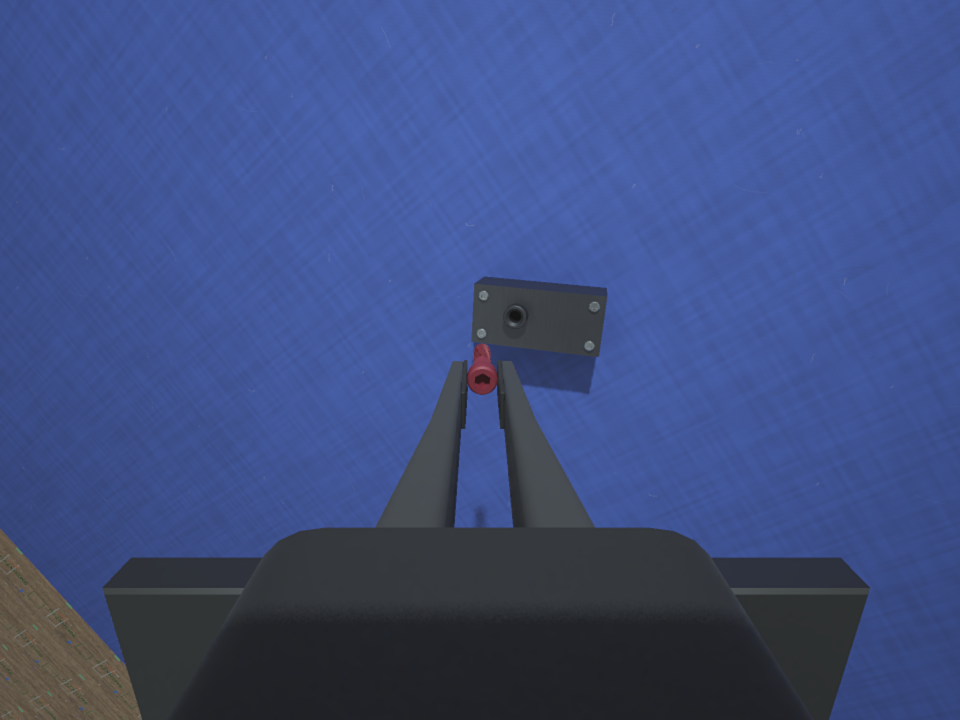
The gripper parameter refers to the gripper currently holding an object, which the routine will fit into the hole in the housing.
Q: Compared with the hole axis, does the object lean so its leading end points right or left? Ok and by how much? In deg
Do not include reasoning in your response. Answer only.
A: 13° left
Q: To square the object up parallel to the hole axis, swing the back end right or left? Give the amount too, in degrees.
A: 13° left
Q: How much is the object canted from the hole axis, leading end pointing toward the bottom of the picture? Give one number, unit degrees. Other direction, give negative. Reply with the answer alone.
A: 0
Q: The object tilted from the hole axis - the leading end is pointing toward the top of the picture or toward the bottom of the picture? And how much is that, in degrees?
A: 0°
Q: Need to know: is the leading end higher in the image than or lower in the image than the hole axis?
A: higher
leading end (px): (482, 351)
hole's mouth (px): (514, 317)
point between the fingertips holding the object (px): (482, 375)
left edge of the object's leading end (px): (473, 351)
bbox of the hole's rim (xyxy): [508, 311, 520, 323]
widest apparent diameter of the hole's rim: 12 px
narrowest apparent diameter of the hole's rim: 12 px
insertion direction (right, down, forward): [0.23, -0.31, 0.92]
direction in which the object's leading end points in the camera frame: [0.00, -0.32, 0.95]
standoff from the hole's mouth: 72.9 mm
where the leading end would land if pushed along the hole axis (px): (514, 307)
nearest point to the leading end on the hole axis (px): (482, 364)
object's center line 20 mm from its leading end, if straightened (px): (468, 369)
